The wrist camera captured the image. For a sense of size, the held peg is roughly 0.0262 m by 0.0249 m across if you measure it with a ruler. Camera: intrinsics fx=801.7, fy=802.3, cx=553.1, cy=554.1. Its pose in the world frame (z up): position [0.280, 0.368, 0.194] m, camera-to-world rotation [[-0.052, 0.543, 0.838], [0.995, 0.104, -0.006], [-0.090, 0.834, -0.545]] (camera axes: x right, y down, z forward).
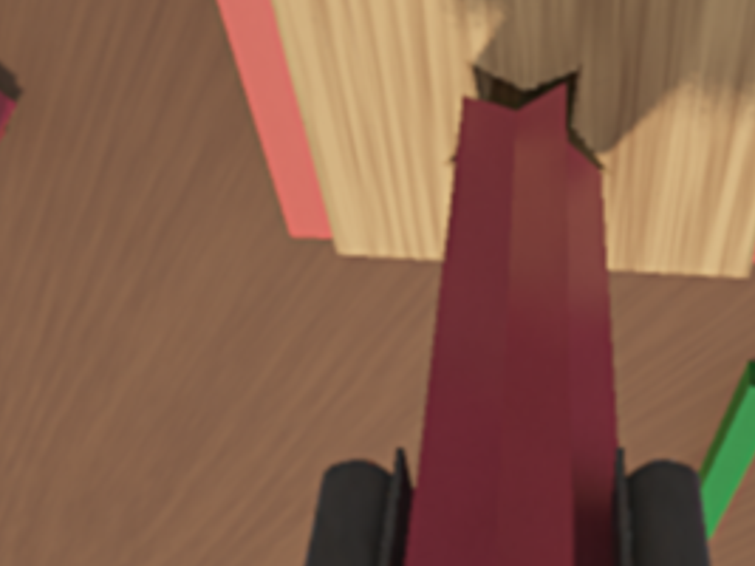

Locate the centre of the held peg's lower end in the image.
(523, 157)
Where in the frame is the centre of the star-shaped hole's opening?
(526, 141)
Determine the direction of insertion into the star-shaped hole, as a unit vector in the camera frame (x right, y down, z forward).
[0.09, -0.83, 0.55]
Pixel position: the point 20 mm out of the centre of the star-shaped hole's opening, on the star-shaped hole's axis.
(512, 211)
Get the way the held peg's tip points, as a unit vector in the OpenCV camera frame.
[0.00, -0.84, 0.55]
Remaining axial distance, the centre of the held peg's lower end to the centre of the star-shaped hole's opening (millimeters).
6 mm
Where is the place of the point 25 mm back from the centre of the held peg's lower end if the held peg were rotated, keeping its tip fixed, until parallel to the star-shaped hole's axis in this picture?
(504, 251)
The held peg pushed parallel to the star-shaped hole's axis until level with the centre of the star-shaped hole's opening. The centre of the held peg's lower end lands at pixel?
(526, 139)
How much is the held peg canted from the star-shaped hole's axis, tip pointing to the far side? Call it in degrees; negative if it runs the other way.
+1
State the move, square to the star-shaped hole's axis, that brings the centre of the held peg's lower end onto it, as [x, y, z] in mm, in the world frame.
[0.4, 0.0, 0.0]
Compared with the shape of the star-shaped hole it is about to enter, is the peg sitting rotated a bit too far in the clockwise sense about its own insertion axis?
No
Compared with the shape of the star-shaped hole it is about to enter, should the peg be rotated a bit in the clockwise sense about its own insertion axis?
Yes
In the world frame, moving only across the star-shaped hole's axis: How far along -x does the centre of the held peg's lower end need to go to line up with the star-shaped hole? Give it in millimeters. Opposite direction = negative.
0
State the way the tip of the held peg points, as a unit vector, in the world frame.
[0.01, -0.09, -1.00]
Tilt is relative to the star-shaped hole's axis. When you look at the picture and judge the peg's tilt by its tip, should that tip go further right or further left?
The tip should go further right.
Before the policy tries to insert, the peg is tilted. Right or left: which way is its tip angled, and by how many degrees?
Left, 5 degrees
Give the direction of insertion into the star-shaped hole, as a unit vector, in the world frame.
[0.00, 0.00, -1.00]
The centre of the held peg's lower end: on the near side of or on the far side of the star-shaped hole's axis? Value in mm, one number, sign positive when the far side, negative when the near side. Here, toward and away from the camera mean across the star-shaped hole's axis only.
0
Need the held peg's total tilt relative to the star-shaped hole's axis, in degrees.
5°
